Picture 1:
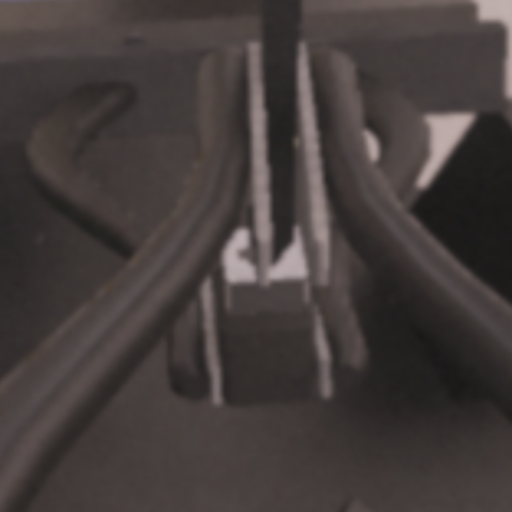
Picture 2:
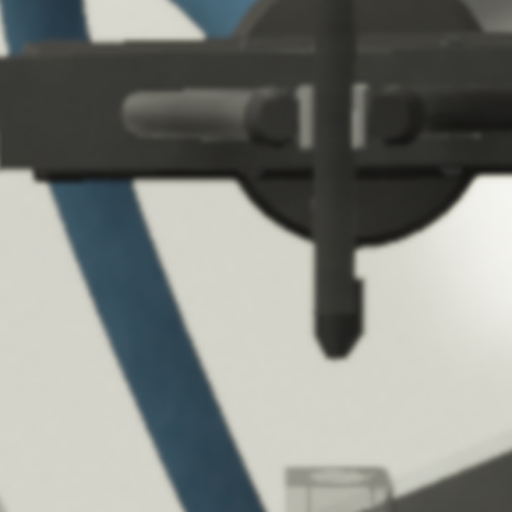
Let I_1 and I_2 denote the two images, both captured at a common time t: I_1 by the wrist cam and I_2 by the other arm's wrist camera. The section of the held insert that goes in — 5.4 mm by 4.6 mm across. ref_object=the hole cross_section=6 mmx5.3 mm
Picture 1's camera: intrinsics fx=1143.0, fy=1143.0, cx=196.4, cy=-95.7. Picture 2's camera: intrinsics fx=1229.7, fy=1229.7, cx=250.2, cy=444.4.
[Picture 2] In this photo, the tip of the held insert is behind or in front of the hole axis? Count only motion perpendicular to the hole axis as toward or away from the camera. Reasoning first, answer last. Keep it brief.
Picture 2: tip at [334, 359], hole at [337, 476]
Picture 1: tip at [273, 256], hole at [263, 253]
Let g be the gap along the axis, d the offset away from picture 2's camera, and s the offset to the right in picture 2
s ≈ -0.6 mm
In picture 2 it looks 12.0 mm out along the axis: 0.97 g + 0.24 d = 12.0
In picture 1 it looks -0.3 mm out along the axis: 0.69 g - 0.73 d - 0.04 s = -0.3
Solving: g = 9.9 mm, d = 9.8 mm
Final answer: behind
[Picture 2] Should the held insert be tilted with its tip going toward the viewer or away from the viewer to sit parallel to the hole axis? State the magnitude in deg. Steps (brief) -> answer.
If it were straight, the held insert would be seen about 82° from end-on
It's seen about 78° from end-on
Its back end leans 82 - 78 = 4° toward the viewer, so its tip points away from the viewer
Final answer: 4 degrees toward
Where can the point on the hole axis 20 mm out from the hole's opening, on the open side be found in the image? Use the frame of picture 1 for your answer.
[263, 135]
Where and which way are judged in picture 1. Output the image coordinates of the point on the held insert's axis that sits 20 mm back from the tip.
[277, 118]
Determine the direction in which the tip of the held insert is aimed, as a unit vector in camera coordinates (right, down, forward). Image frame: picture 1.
[0.01, 0.90, 0.44]
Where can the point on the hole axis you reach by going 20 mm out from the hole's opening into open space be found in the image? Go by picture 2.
[342, 267]
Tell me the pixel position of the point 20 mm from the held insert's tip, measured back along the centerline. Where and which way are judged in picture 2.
[334, 159]
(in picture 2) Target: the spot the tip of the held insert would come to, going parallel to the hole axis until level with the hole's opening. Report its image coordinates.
[332, 453]
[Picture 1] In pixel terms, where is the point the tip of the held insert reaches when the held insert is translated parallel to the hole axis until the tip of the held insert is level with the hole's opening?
[273, 314]
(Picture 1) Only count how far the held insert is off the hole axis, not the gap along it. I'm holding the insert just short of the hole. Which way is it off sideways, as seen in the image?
Right.
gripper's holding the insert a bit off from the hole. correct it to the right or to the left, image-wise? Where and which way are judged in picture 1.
to the left
